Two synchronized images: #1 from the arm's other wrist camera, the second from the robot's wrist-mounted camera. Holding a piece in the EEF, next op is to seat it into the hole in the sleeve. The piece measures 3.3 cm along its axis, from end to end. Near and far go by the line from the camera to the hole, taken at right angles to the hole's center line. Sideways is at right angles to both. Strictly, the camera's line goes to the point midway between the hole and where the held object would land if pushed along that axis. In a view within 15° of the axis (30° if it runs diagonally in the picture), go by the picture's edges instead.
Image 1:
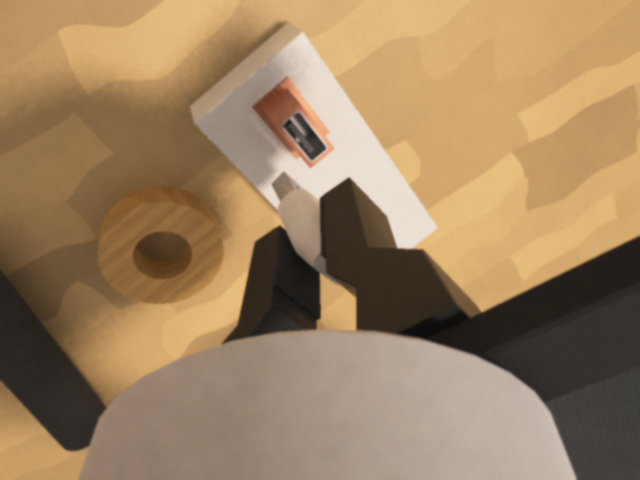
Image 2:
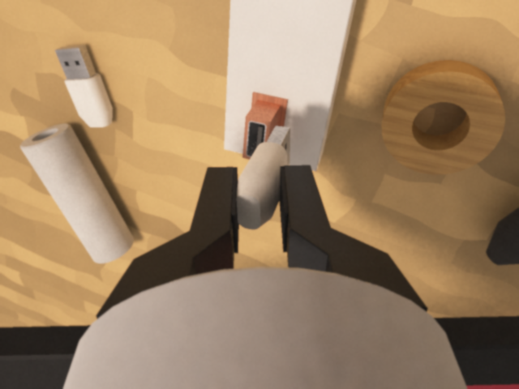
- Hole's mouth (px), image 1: (305, 137)
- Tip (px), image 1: (293, 191)
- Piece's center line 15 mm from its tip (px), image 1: (310, 220)
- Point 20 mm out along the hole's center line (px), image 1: (329, 169)
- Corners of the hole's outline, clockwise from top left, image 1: (281, 125), (298, 111), (327, 148), (311, 161)
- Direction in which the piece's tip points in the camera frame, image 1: [-0.29, -0.51, 0.81]
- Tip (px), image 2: (282, 144)
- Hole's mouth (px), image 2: (255, 140)
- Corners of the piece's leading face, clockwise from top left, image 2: (275, 125), (290, 127), (290, 162), (275, 160)
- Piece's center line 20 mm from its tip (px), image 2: (264, 181)
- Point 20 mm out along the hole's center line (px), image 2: (235, 173)
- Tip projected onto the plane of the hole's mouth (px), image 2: (288, 132)
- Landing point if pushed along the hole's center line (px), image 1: (286, 178)
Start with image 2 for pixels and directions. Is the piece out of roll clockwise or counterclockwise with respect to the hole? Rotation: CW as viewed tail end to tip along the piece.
Counterclockwise
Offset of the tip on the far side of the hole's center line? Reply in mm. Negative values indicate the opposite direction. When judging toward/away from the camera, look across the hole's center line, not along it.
-9
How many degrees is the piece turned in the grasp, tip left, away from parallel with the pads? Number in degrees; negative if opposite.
-17
